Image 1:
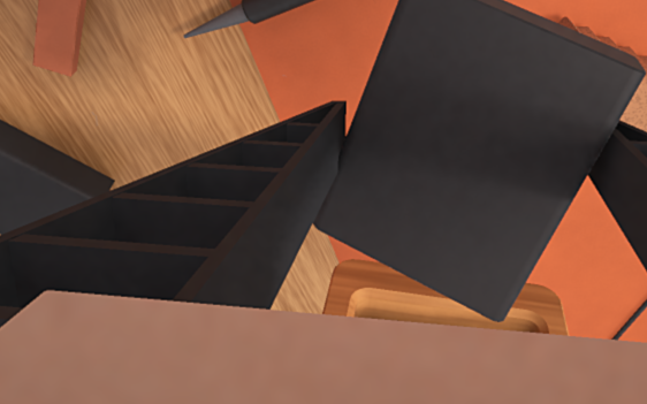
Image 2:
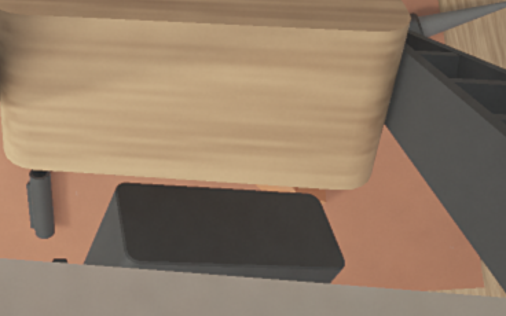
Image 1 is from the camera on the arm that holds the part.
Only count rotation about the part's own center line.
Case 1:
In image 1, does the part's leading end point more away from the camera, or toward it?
away
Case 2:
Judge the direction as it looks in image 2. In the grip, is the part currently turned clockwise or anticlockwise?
anticlockwise
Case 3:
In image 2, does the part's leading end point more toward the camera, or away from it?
toward
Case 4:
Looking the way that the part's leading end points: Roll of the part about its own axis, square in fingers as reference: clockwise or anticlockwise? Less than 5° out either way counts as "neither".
clockwise
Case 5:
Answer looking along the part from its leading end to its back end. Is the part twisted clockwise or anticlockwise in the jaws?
anticlockwise
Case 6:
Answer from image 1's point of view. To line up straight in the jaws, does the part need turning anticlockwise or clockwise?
anticlockwise
